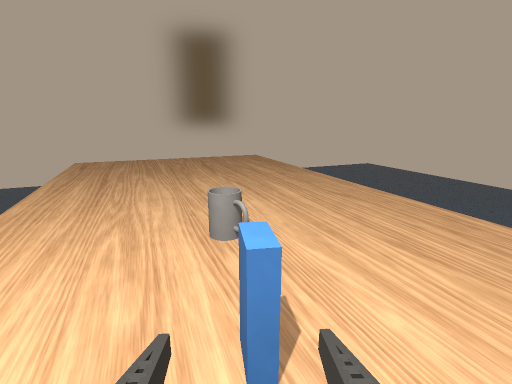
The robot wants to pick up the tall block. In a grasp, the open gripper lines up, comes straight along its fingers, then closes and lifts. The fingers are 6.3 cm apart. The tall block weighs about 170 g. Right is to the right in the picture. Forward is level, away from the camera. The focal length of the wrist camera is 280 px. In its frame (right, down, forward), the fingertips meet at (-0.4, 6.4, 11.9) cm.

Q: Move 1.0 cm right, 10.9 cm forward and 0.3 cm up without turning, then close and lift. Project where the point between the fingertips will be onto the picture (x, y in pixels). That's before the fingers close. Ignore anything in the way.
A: (262, 234)

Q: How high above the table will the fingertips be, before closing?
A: 13.2 cm

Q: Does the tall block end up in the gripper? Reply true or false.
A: true
